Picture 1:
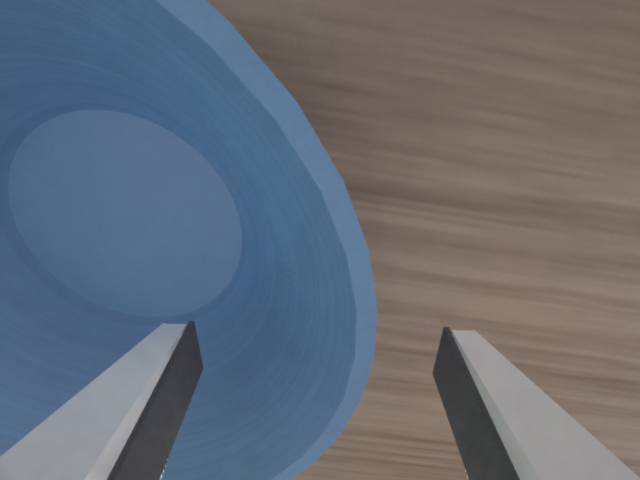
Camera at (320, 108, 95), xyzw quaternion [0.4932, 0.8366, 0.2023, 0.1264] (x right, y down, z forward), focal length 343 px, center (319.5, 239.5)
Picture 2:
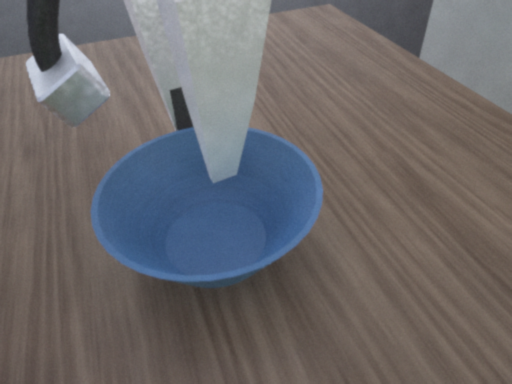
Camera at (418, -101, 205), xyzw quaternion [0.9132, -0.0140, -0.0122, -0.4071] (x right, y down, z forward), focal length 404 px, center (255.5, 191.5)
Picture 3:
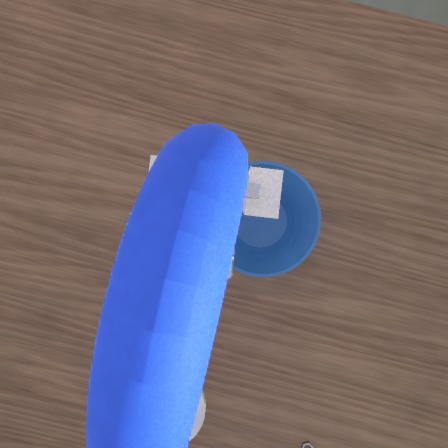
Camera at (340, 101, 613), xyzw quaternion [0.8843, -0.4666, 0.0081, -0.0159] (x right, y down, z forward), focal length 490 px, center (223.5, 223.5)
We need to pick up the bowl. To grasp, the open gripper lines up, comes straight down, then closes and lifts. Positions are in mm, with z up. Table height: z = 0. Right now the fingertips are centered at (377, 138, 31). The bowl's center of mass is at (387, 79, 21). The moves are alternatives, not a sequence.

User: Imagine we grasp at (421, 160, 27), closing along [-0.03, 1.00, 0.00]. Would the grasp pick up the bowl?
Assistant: No.

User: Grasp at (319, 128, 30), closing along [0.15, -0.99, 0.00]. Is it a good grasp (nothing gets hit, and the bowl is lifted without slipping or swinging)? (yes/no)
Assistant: no

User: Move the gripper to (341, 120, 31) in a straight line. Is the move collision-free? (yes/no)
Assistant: yes
